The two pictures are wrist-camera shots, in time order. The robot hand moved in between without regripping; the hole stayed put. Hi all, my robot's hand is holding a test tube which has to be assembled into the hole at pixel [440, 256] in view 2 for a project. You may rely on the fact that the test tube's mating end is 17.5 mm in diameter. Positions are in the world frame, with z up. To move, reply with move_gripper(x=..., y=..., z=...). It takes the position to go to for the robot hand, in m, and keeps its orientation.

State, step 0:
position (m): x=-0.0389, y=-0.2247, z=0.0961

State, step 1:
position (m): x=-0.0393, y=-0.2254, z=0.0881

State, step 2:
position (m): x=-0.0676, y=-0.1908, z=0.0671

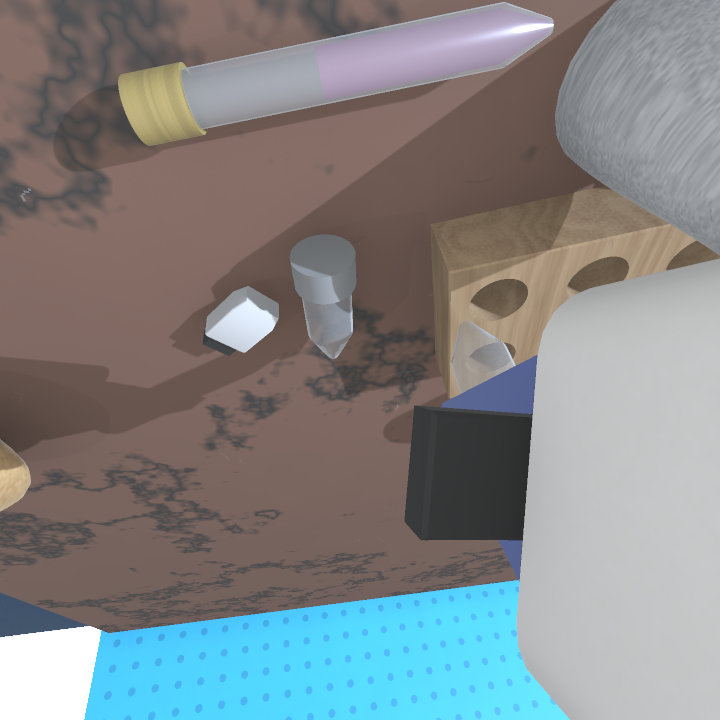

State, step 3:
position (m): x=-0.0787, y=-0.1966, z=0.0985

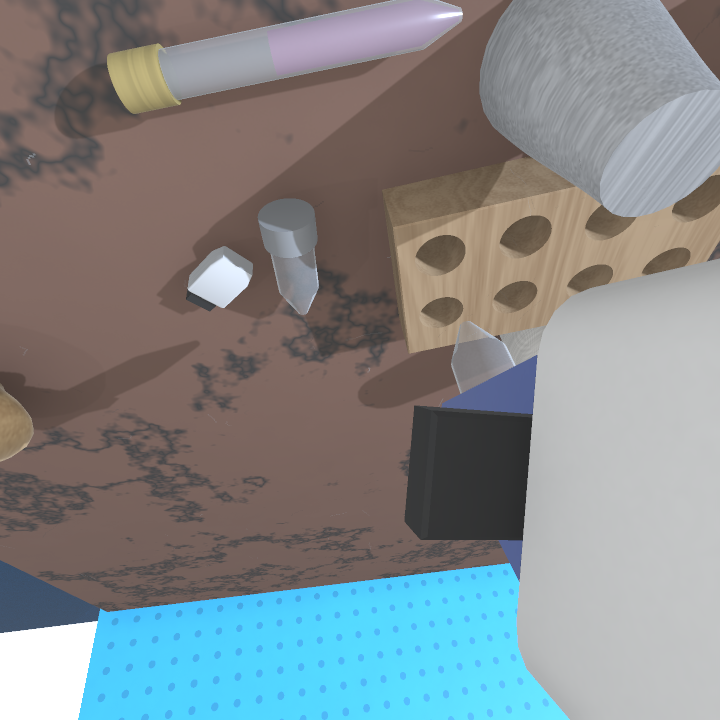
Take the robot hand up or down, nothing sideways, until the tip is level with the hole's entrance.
move_gripper(x=-0.0787, y=-0.1966, z=0.0613)
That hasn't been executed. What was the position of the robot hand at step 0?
x=-0.0389, y=-0.2247, z=0.0961
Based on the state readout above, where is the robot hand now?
x=-0.0787, y=-0.1966, z=0.0985
